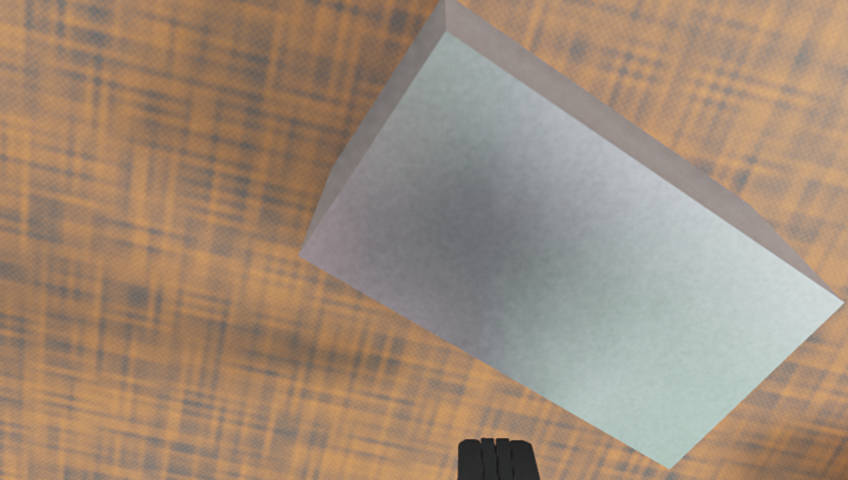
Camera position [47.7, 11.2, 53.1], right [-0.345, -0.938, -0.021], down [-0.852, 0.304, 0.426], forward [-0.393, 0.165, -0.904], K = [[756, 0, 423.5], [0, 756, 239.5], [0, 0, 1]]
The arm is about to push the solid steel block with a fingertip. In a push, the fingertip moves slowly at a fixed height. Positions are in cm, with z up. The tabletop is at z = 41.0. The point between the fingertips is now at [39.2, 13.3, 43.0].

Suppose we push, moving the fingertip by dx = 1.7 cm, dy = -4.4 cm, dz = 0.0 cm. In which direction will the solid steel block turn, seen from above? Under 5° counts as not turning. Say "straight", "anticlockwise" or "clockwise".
anticlockwise
